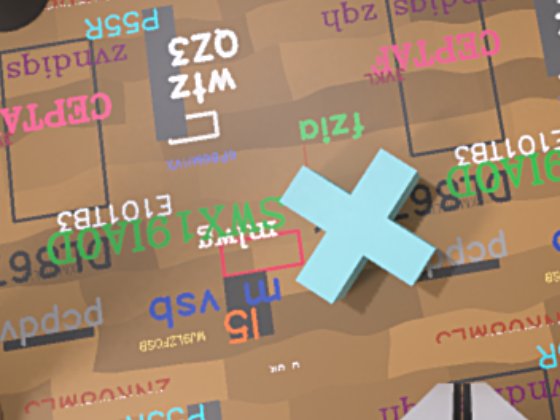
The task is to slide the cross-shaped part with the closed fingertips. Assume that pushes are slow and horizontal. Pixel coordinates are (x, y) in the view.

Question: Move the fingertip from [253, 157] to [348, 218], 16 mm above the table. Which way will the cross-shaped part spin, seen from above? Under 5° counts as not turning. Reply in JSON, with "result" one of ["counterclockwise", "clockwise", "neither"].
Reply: {"result": "neither"}
